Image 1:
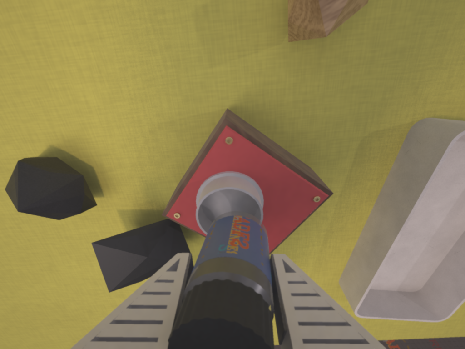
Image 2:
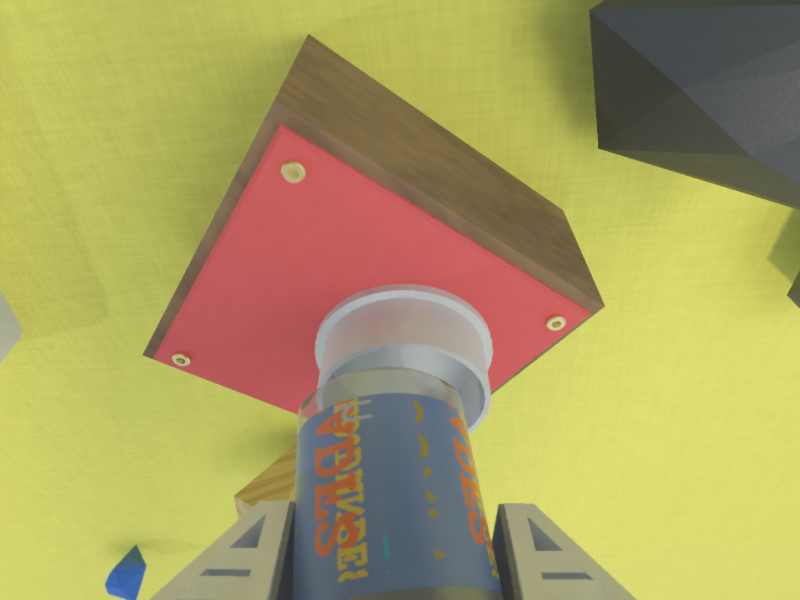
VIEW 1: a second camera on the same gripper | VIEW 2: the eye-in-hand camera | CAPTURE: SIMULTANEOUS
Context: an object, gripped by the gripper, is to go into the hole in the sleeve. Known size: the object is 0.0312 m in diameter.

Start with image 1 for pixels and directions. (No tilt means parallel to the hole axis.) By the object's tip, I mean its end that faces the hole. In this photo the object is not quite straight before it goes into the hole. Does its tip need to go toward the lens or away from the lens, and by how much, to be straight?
Toward the lens, 7°
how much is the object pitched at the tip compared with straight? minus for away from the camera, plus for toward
-7°
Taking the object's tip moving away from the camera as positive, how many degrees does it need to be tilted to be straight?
-7°
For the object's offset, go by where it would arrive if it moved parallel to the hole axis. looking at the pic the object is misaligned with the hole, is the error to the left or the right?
to the right
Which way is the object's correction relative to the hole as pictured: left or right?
Left
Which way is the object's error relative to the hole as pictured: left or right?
Right
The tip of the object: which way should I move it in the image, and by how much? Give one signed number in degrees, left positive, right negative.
6°
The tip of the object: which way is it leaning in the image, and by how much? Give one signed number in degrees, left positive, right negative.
-6°
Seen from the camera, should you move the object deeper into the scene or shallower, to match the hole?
Shallower
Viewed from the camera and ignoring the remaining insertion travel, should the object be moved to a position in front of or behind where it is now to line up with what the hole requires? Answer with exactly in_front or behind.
in_front
